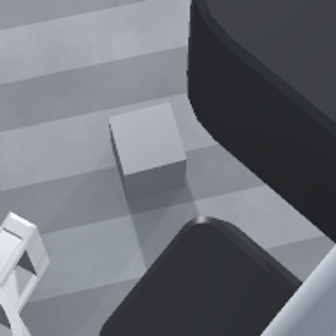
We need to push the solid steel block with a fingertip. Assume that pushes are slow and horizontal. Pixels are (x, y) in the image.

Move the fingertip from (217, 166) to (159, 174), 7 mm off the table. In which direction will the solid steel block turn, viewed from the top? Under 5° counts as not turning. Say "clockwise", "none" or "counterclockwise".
clockwise
